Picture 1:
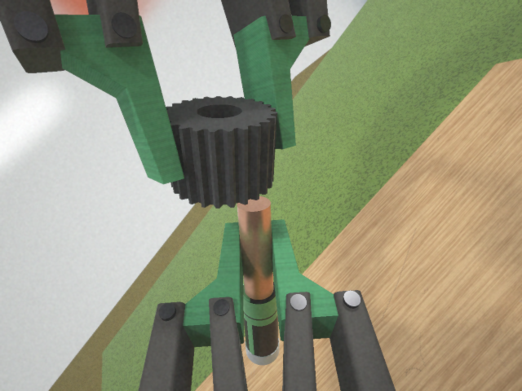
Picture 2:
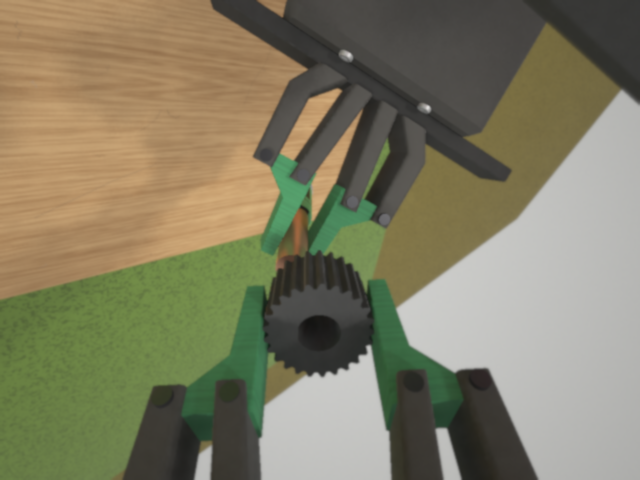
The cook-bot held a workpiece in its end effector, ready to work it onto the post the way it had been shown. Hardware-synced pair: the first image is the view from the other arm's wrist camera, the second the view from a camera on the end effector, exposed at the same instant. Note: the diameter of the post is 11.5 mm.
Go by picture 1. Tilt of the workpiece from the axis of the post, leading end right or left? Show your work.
Leading end at [223, 178]
20 mm back along its center line: [219, 116]
If it were straight, that would be at [216, 114]
The difference has a component of 3.7 px right
At about 3.57 px/mm, that's 3.7 / 3.57 = 1.0 mm
Its rear end leans asin(1.0 / 20) = 3° that way, so its leading end points left
So: Left
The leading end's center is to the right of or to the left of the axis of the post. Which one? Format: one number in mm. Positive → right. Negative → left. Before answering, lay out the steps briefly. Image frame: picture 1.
Leading end at [223, 178], post at [253, 203]
Gap along the axis ≈ 10.7 mm
Pushed straight on, it lands at [226, 208]
Its miss has a component of 27.8 px left
Scale that way ≈ 2.99 px/mm
Offset = 27.8 / 2.99 = 9.3 mm
So: -9.3
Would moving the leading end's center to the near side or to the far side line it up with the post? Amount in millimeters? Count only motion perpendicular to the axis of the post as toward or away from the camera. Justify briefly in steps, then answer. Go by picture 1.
Picture 1: leading end at [223, 178], post at [253, 203]
Picture 2: leading end at [316, 292], post at [291, 268]
Let g be the gap along the axis, d the offset away from picture 1's camera, and s the offset to the right in picture 1
s ≈ -9.3 mm
In picture 1 it looks 8.3 mm out along the axis: 0.89 g + 0.46 d + 0.03 s = 8.3
In picture 2 it looks 7.5 mm out along the axis: 0.59 g + 0.75 d - 0.28 s = 7.5
Solving: g = 10.6 mm, d = -1.8 mm
So: Far side, 1.8 mm
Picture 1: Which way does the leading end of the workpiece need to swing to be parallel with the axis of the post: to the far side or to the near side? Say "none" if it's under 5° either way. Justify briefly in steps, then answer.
If it were straight, the workpiece would be seen about 68° from end-on
It's seen about 60° from end-on
Its rear end leans 68 - 60 = 8° to the near side, so its leading end points to the far side
So: Near side
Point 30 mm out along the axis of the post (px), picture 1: [248, 113]
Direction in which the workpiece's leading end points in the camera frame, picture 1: [-0.02, 0.85, 0.53]
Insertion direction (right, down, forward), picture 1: [0.05, 0.91, 0.41]
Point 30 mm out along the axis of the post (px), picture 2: [285, 330]
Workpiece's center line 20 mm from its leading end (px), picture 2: [318, 329]
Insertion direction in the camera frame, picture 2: [0.00, -0.50, 0.87]
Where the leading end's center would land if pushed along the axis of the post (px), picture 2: [316, 273]
